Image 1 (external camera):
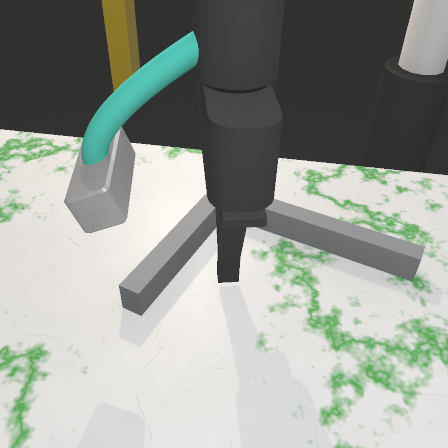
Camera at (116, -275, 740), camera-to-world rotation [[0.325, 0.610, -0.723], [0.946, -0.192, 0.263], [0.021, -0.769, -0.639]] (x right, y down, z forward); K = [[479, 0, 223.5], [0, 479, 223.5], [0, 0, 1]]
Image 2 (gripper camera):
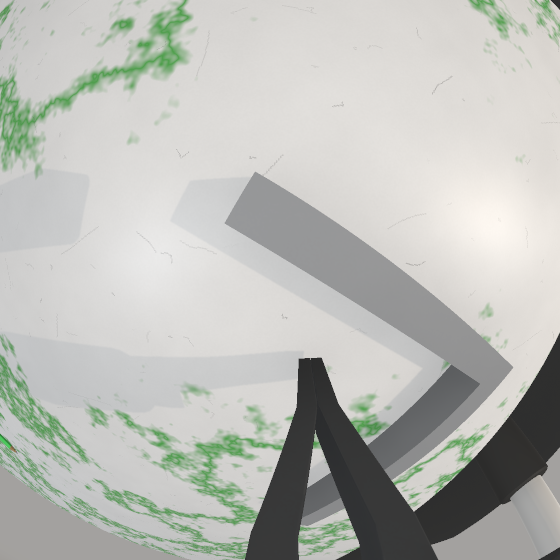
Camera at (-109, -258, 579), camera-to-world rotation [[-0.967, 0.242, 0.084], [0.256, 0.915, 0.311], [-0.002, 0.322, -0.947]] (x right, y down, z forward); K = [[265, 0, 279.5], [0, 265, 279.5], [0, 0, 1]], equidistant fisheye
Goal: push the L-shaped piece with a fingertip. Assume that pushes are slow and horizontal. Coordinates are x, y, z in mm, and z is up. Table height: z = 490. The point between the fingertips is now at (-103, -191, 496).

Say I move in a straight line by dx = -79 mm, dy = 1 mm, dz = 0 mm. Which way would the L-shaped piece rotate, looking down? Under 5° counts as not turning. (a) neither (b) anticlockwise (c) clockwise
c

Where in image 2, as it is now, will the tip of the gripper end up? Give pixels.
(479, 322)

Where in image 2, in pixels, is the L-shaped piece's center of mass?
(390, 414)

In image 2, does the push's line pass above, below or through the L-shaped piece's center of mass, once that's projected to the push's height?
Above it
